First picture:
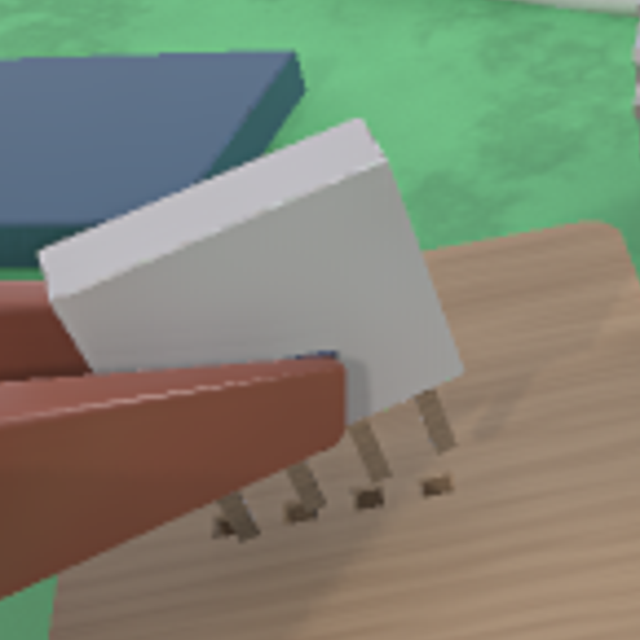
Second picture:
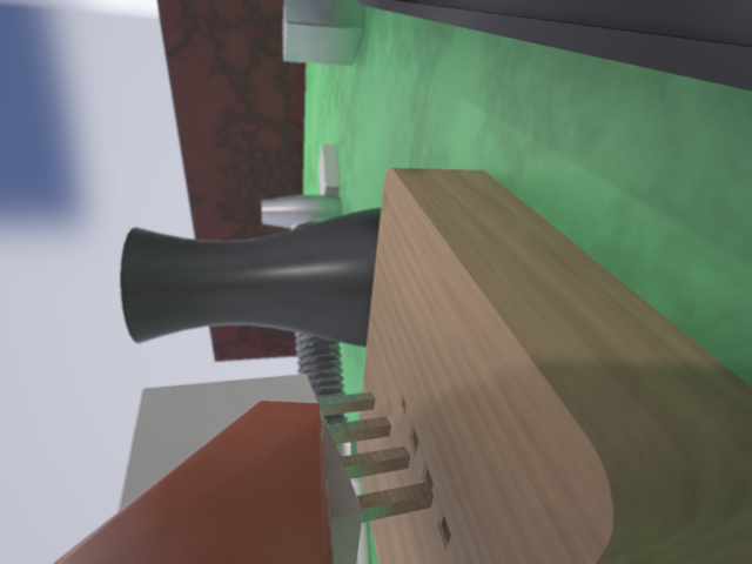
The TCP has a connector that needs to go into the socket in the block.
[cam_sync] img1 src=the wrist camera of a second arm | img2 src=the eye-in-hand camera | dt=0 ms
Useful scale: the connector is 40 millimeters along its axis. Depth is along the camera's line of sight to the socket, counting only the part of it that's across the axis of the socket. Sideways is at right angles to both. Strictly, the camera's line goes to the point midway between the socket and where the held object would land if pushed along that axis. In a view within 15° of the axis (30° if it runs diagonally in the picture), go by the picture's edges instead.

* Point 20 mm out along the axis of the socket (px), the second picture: (299, 473)
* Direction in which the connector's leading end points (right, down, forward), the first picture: [0.22, 0.65, 0.73]
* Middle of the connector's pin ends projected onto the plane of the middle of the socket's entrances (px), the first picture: (354, 512)
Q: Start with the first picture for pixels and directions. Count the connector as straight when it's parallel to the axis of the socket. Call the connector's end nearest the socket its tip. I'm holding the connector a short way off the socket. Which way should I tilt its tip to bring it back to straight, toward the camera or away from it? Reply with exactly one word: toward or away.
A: toward
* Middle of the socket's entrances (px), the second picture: (420, 459)
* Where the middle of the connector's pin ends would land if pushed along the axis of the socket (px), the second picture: (418, 438)
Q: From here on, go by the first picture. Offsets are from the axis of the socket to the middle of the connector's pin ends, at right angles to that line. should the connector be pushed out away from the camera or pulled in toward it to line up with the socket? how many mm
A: pushed out away from the camera, 2.7 mm
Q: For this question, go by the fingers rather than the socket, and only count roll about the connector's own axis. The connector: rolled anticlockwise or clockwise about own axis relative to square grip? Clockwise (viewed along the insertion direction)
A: Clockwise
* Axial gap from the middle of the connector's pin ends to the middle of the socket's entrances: 3.8 mm
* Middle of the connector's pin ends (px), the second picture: (396, 441)
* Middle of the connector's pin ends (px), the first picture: (347, 487)
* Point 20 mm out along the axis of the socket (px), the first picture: (292, 364)
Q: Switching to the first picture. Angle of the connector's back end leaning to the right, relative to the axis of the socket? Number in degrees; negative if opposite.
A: -7
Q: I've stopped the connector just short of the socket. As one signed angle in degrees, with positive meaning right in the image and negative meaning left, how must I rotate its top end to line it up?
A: 7°
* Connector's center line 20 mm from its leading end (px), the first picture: (284, 358)
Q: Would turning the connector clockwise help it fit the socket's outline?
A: Yes.
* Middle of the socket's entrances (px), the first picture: (334, 503)
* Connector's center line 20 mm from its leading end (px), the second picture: (275, 460)
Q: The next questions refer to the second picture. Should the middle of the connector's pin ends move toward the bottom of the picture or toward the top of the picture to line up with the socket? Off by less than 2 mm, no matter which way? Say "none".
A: Down
